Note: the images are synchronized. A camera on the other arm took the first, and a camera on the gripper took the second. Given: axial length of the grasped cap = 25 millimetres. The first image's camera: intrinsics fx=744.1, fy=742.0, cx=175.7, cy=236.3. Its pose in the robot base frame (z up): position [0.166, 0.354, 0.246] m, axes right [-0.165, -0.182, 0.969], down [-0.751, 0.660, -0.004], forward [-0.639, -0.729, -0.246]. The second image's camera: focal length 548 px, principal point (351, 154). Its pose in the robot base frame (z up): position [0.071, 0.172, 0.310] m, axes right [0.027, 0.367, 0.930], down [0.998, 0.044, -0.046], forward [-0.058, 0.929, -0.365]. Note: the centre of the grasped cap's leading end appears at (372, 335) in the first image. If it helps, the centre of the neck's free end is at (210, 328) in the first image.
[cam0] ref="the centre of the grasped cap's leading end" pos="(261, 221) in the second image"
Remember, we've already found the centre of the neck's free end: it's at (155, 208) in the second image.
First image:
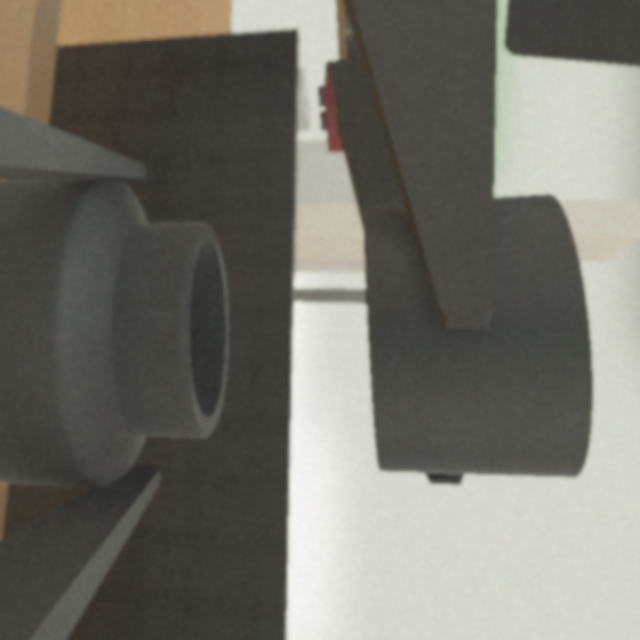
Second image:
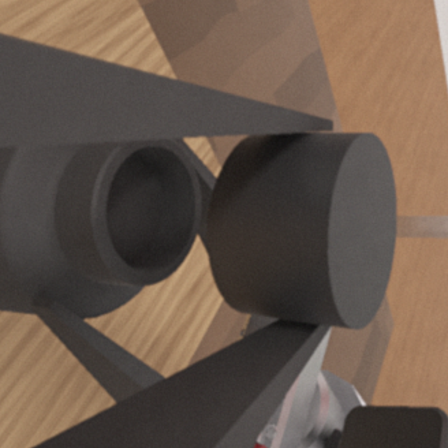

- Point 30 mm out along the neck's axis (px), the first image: (400, 329)
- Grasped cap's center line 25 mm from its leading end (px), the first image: (556, 332)
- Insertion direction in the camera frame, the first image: [-0.97, 0.03, 0.25]
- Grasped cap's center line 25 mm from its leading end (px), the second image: (368, 229)
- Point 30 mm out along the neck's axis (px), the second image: (268, 209)
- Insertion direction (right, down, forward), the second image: [-0.93, 0.03, 0.38]
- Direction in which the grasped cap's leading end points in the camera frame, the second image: [-0.93, -0.01, 0.38]
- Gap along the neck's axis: 25.8 mm
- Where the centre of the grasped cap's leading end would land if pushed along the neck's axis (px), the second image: (167, 219)
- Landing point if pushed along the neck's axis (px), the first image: (203, 334)
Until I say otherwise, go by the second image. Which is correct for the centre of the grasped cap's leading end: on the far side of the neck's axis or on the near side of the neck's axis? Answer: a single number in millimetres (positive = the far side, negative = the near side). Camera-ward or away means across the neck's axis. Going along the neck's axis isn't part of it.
4.1
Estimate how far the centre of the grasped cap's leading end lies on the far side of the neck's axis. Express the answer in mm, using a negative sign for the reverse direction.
4.1
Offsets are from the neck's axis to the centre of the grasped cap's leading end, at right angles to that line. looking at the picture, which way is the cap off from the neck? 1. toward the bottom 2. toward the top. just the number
1
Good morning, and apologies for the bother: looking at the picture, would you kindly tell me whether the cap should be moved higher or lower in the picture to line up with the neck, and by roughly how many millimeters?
Higher, by 2.7 mm
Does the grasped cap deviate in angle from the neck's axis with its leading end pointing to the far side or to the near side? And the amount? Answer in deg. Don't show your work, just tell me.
0 degrees
